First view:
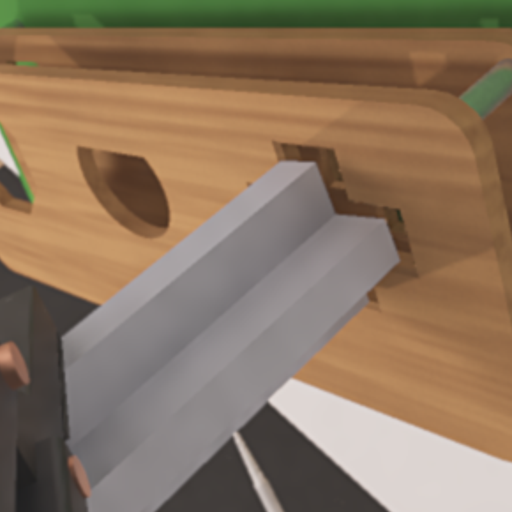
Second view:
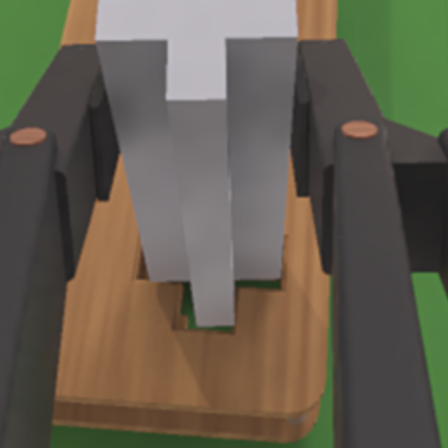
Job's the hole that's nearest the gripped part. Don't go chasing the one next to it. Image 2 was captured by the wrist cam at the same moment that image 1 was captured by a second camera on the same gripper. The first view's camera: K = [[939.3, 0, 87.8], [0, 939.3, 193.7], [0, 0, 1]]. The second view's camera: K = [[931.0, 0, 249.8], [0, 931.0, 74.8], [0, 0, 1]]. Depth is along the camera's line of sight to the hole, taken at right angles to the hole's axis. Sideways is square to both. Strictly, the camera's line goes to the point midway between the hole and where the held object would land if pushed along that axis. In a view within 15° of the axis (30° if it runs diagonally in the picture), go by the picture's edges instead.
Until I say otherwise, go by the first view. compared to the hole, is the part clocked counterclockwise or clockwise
counterclockwise
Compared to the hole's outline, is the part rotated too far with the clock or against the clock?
against
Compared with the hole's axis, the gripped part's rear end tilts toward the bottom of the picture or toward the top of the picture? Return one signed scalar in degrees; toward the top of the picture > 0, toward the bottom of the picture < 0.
0
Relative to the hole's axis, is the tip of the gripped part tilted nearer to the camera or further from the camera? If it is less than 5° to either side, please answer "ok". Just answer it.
ok
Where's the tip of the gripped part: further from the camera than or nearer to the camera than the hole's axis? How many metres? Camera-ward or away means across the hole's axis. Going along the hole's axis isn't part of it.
0.0027 m nearer
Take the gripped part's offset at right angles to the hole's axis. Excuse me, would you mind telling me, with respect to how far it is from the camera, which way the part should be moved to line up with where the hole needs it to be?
Farther from the camera
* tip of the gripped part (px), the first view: (325, 232)
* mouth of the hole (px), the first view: (326, 226)
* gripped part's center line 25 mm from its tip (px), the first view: (233, 313)
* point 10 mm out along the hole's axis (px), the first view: (292, 257)
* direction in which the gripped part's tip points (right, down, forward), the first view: [0.72, -0.53, 0.45]
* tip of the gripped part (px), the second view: (215, 263)
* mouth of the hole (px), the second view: (211, 258)
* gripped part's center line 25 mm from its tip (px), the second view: (211, 213)
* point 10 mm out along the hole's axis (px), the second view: (209, 239)
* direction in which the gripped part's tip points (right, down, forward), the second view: [0.00, 0.57, 0.82]
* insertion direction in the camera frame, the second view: [0.00, 0.57, 0.82]
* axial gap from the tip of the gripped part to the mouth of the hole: 0.0030 m
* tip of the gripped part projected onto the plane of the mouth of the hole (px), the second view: (215, 268)
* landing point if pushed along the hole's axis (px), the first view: (335, 223)
